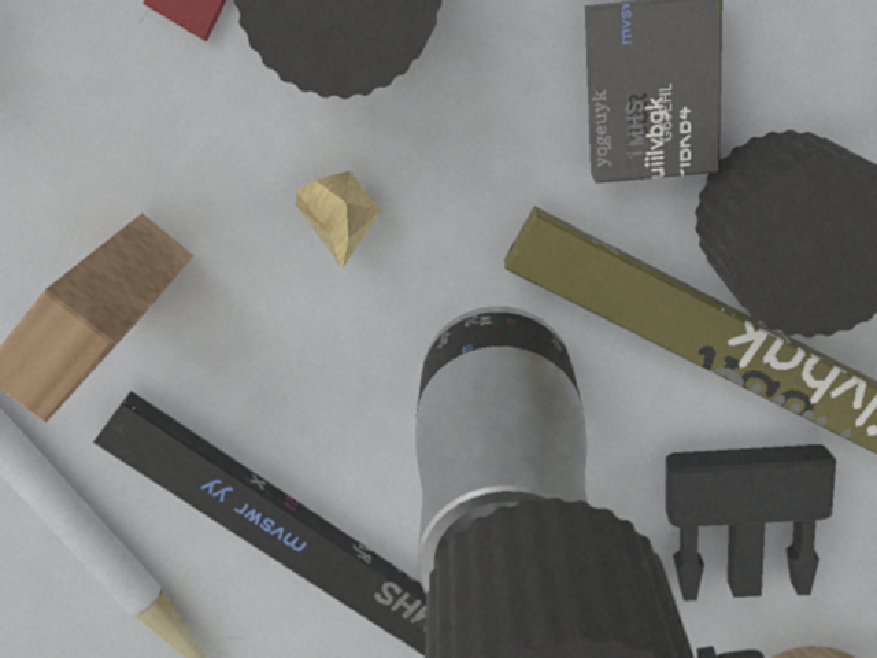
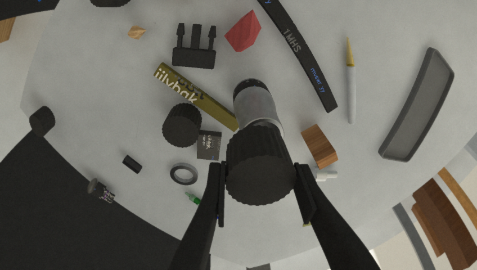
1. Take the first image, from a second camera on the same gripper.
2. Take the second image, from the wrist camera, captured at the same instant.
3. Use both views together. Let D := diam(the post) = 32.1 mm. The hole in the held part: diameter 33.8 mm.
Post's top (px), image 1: [507, 566]
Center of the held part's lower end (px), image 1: [546, 597]
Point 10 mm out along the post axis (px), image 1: [510, 602]
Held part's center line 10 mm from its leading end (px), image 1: [553, 642]
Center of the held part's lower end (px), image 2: [256, 151]
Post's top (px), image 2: [262, 137]
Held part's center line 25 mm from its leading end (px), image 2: [260, 177]
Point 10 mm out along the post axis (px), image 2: [265, 146]
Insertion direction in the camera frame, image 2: [-0.05, -0.56, 0.83]
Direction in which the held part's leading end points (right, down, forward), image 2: [-0.03, -0.52, 0.86]
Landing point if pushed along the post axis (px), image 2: [253, 139]
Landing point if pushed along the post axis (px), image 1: [540, 551]
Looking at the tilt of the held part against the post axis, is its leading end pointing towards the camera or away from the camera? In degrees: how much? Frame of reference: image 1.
Towards, 3°
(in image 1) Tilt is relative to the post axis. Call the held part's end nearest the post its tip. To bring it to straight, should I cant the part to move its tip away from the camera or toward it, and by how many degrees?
Tip away from the camera, 3°
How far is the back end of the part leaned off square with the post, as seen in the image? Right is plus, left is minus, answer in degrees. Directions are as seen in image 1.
2°
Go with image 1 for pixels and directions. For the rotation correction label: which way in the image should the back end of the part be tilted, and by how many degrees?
Left, 2°
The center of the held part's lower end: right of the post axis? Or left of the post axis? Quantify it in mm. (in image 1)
Right, 6.0 mm
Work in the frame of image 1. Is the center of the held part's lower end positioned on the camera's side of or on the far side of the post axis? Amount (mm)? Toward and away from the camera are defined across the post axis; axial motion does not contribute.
Camera's side, 2.7 mm
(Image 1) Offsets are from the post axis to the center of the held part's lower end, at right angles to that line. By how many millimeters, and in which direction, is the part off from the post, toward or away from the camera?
2.7 mm toward the camera
